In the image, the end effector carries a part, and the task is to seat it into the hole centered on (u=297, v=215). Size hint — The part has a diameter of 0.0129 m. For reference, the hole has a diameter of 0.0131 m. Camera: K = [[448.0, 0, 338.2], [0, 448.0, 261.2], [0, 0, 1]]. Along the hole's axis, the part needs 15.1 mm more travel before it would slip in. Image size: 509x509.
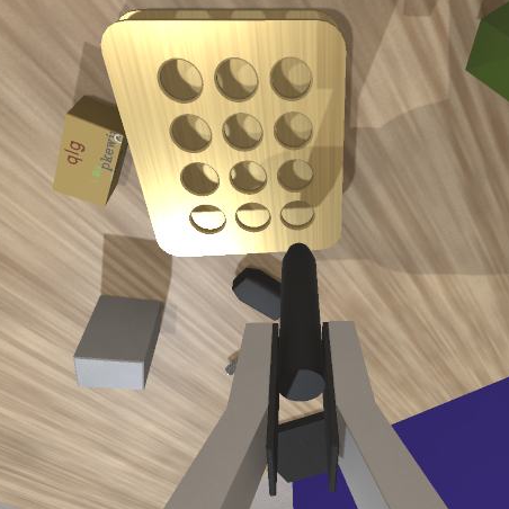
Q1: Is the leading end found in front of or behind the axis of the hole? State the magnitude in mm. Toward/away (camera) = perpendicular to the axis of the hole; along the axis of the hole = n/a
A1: 7.2 mm behind
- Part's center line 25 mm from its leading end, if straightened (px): (301,296)
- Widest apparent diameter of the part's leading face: 23 px
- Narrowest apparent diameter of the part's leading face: 19 px
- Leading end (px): (298,252)
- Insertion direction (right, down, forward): [-0.11, -0.63, 0.77]
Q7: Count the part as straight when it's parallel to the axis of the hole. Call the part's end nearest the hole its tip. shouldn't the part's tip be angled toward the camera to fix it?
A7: yes
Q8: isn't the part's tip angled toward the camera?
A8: no
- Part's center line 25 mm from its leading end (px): (299,292)
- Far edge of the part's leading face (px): (299,261)
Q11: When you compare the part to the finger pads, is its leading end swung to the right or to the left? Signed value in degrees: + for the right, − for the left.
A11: 0
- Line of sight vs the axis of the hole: 33°
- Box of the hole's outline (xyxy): [281, 202, 313, 228]
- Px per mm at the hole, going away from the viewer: 2.1
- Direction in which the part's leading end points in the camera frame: [-0.08, -0.56, 0.82]
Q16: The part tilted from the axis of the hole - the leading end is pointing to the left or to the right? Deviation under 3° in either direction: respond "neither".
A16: neither
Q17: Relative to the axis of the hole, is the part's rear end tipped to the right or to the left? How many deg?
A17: 1° left
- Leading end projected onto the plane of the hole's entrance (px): (297,230)
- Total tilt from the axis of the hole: 5°
